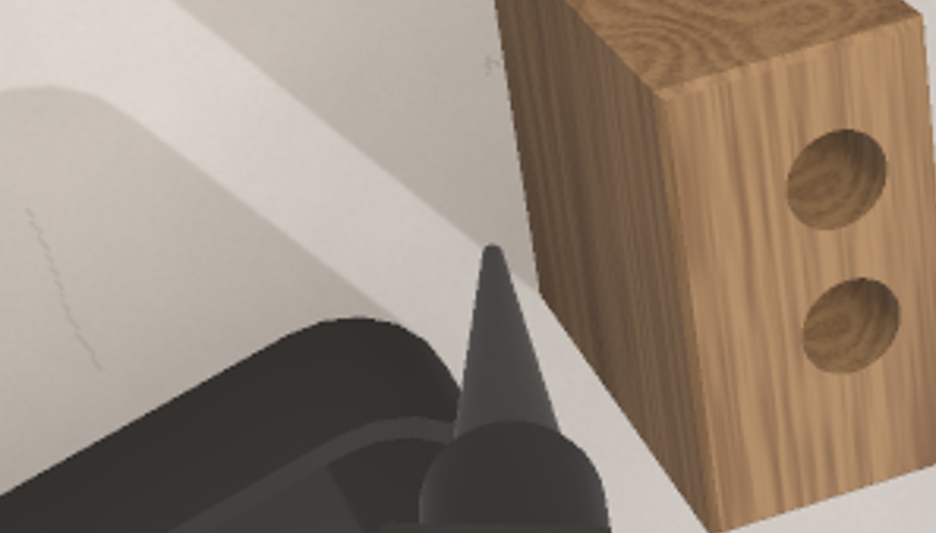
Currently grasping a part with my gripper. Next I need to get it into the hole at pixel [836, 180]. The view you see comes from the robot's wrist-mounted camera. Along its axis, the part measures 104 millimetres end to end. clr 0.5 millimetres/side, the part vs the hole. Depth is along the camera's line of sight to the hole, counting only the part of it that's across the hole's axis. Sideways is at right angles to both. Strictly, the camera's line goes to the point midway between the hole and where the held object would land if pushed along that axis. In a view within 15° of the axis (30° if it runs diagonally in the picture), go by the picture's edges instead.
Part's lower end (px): (492,254)
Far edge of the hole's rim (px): (865,214)
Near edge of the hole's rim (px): (808,144)
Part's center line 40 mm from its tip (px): (507,446)
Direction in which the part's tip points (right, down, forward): [0.05, -0.19, 0.98]
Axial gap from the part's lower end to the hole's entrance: 2 mm
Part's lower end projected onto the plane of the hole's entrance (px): (487,246)
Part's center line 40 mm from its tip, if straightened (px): (666,505)

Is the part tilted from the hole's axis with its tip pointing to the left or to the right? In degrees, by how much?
Right, 8.2 degrees

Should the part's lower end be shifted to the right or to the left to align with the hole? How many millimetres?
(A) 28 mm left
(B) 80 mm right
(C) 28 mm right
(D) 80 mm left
C

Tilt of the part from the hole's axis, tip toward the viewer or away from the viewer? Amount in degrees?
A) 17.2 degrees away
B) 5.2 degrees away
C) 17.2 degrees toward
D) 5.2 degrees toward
A

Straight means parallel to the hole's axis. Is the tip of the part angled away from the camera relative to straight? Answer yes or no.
yes
